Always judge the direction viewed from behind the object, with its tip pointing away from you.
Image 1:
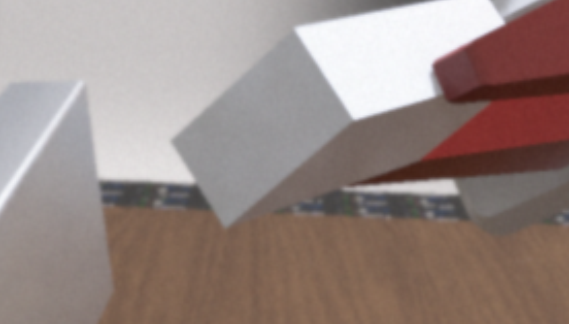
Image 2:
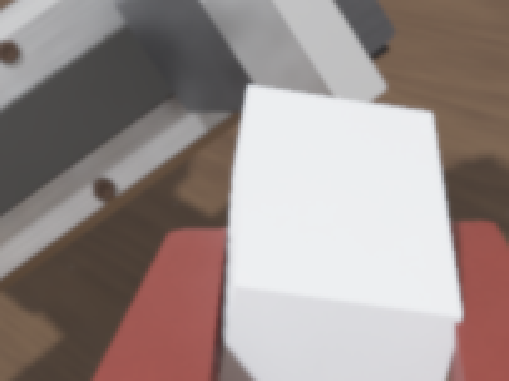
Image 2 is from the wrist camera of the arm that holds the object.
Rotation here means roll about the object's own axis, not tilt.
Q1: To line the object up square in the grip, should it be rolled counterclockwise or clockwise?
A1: Counterclockwise
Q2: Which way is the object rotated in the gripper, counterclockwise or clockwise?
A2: Clockwise
